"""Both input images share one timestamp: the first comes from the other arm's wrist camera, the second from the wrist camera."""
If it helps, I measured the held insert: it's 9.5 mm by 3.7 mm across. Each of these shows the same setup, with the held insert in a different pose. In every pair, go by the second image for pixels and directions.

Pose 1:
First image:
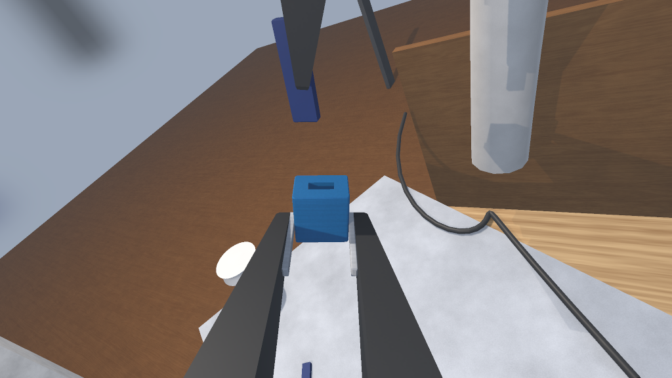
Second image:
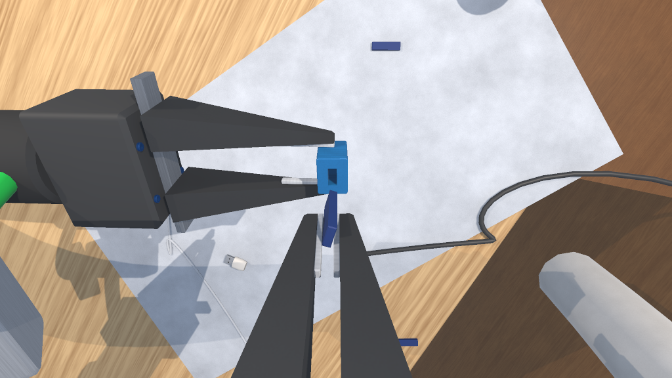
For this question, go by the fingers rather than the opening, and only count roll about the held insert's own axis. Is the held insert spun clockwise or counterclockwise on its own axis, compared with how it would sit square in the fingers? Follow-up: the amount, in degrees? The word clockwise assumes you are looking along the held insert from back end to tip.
clockwise, 17.0 deg

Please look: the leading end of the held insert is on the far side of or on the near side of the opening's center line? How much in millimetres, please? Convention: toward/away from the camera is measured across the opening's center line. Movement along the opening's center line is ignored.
near side, 4.5 mm

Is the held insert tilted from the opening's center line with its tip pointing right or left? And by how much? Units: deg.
right, 0.3 deg

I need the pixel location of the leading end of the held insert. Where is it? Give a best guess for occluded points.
(330, 199)

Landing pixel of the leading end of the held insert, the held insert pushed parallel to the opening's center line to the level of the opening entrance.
(331, 169)

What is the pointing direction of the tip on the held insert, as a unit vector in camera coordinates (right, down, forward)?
[0.01, -0.41, 0.91]

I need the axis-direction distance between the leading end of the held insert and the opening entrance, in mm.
29.1 mm

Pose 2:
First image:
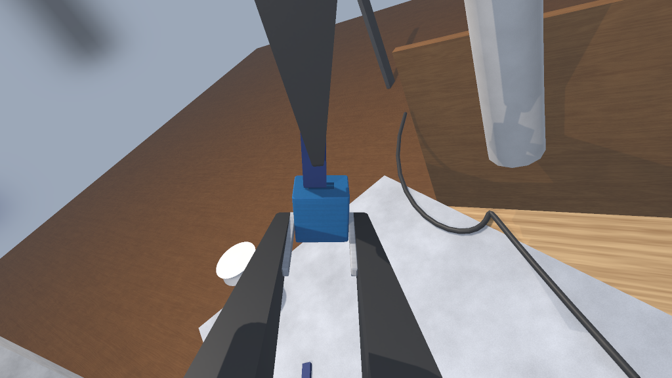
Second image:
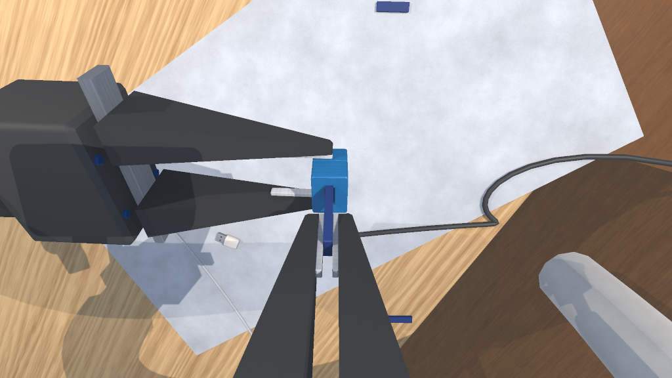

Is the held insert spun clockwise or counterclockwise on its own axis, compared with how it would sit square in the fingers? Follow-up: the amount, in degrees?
clockwise, 1.5 deg

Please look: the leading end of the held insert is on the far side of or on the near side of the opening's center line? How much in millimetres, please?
near side, 2.5 mm

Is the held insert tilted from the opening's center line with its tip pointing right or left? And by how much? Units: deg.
0.0 deg

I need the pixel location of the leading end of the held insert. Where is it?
(329, 192)

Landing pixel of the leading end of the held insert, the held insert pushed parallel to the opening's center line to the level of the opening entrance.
(329, 192)

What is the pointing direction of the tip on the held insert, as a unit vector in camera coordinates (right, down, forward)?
[0.01, -0.65, 0.76]

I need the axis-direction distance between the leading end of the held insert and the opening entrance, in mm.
0.1 mm

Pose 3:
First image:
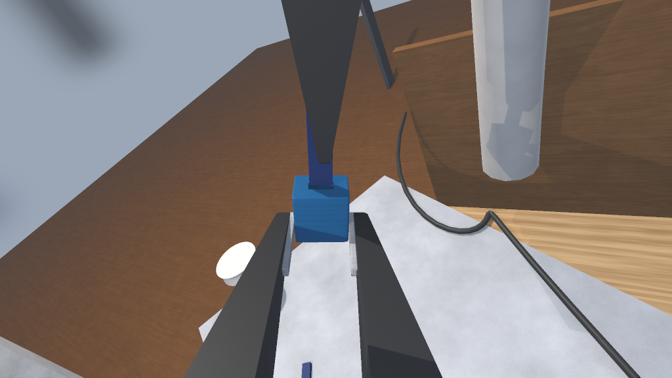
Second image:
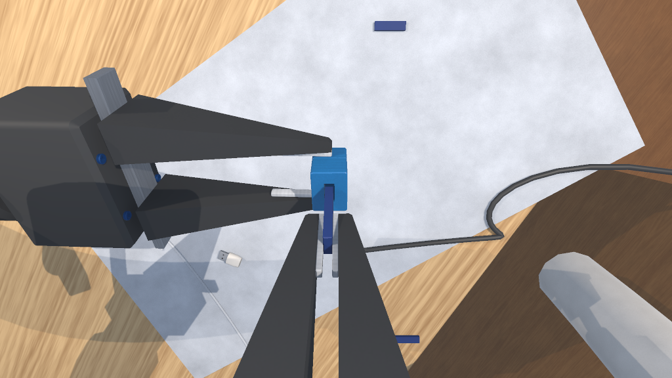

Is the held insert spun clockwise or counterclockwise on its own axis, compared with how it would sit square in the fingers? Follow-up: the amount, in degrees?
0.0 deg

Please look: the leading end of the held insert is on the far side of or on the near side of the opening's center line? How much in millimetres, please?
0.0 mm

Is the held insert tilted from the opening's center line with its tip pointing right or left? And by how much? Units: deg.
0.0 deg

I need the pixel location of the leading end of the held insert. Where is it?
(329, 194)

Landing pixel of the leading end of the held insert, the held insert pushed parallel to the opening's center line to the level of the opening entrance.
(329, 192)

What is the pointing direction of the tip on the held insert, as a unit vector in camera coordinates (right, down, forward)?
[0.01, -0.58, 0.81]

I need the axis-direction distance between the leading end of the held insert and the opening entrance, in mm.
1.1 mm

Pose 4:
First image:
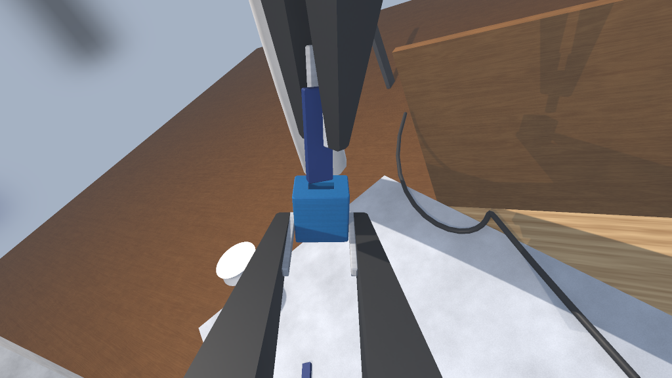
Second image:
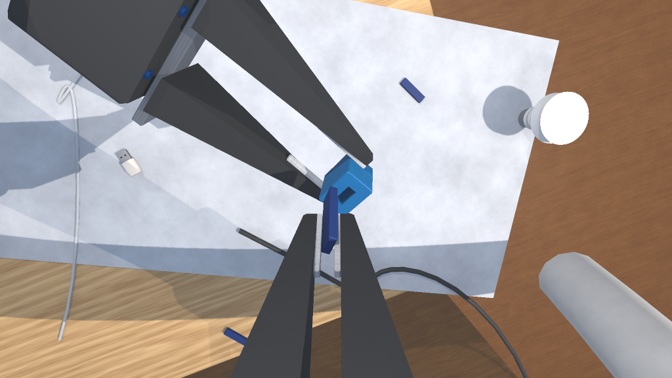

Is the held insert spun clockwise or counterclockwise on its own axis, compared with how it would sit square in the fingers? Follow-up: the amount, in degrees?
clockwise, 21.6 deg

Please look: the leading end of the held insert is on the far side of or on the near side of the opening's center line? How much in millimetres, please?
near side, 5.0 mm

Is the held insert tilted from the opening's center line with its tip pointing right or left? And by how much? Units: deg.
left, 6.0 deg

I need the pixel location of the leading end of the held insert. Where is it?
(330, 194)

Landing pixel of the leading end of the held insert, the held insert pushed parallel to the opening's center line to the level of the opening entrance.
(332, 185)

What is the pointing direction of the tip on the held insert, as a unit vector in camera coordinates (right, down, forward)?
[0.01, -0.58, 0.81]

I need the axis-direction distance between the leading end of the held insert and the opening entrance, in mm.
8.4 mm

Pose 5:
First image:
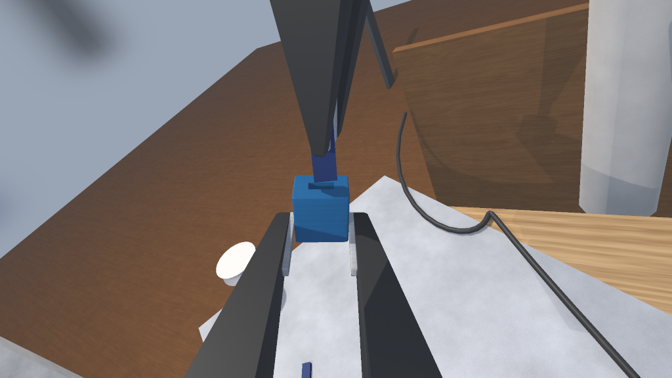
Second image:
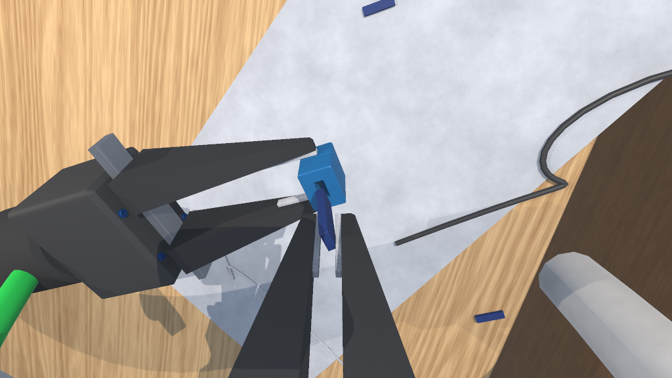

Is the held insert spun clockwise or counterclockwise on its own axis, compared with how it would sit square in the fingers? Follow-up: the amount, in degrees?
counterclockwise, 22.2 deg

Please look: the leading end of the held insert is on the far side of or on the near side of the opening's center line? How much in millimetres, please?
far side, 1.8 mm

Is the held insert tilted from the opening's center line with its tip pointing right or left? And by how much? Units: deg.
left, 4.8 deg

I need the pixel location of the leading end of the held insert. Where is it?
(323, 196)

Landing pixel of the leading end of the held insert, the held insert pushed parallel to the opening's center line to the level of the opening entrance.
(323, 193)

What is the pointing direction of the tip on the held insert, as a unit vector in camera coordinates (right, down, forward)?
[-0.08, -0.50, 0.86]

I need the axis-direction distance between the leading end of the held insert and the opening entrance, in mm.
2.9 mm
